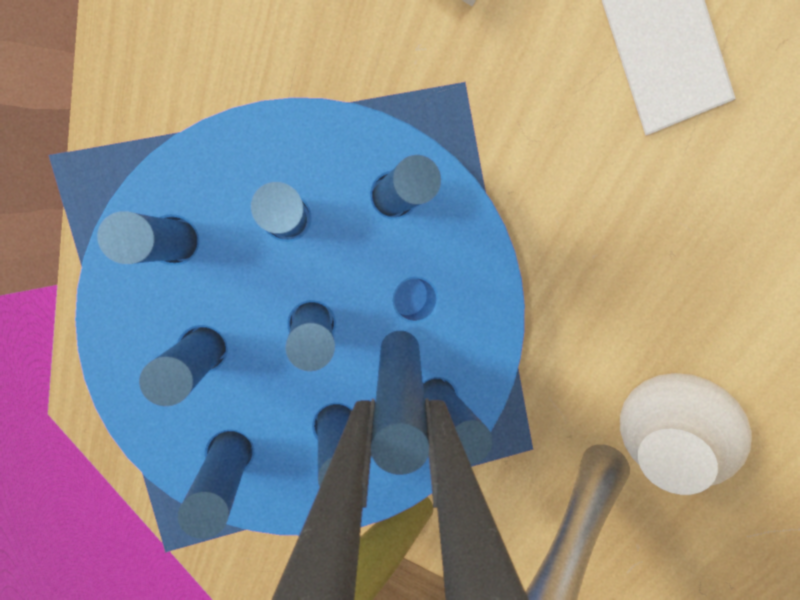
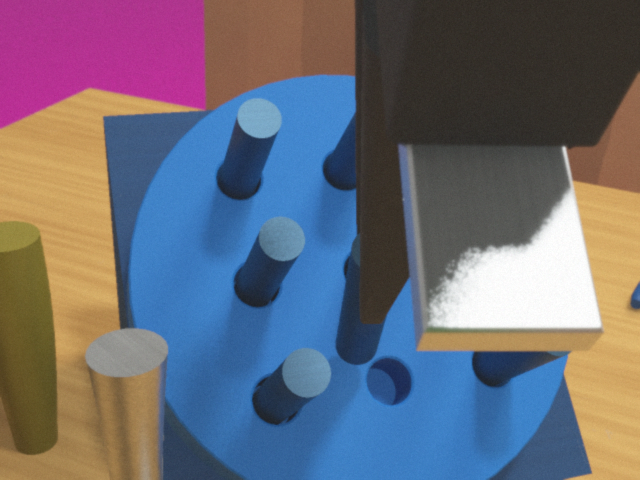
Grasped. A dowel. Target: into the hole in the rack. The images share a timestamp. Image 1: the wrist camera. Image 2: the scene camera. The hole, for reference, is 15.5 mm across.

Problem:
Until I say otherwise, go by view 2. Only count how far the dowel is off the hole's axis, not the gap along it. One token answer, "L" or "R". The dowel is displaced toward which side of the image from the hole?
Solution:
L

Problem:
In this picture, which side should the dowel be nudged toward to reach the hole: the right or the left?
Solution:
It should be nudged toward the right.

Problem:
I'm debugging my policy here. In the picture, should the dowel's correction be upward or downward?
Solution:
Downward

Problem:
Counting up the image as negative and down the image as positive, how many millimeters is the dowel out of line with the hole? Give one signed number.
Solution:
-8.1 mm

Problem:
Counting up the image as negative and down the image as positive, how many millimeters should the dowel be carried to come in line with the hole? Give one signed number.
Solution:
+8.1 mm

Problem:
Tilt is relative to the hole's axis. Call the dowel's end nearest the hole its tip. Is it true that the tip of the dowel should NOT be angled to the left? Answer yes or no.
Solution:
no

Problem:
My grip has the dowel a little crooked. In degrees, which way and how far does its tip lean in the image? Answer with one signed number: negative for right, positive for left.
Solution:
-10°

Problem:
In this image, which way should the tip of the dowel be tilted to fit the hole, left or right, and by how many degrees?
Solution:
Left, 10 degrees

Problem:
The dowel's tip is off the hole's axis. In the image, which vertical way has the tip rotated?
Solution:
Down
